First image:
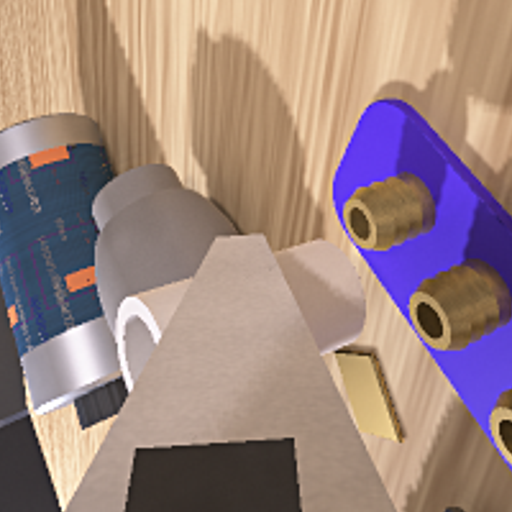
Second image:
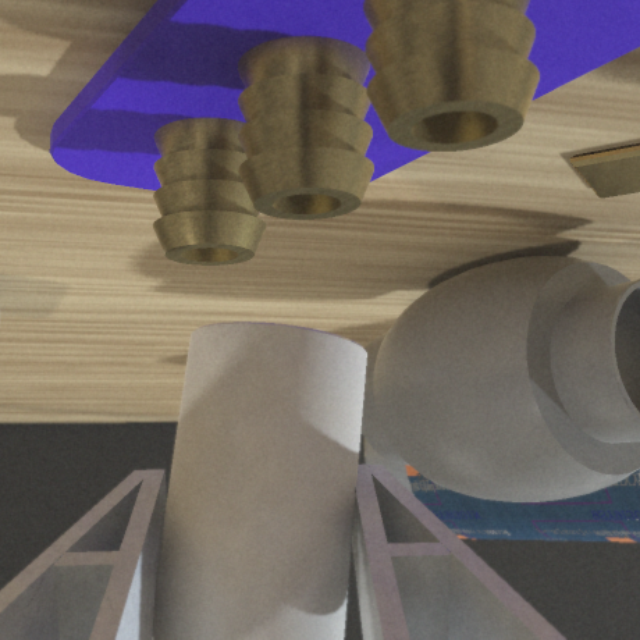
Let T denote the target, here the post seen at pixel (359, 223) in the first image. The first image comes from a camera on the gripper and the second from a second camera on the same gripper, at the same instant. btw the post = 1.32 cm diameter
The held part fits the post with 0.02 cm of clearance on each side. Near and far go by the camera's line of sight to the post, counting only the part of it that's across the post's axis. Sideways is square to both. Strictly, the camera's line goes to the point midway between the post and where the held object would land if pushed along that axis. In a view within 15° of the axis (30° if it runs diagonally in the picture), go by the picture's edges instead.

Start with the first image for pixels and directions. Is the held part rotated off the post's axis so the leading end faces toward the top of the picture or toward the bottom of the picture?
Down

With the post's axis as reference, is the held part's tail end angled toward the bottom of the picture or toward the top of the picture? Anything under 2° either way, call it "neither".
Up

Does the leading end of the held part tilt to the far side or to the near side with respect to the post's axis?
Far side

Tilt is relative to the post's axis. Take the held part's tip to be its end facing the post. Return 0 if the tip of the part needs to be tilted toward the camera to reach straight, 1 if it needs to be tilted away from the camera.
0
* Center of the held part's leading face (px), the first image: (330, 290)
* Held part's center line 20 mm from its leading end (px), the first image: (242, 323)
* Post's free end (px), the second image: (209, 255)
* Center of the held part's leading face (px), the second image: (279, 344)
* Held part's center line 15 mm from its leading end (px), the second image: (263, 487)
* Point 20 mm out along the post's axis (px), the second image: (209, 431)
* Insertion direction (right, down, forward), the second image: [-0.02, -0.97, 0.24]
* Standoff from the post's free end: 11 mm
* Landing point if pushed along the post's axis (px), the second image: (277, 242)
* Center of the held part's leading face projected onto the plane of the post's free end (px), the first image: (377, 270)
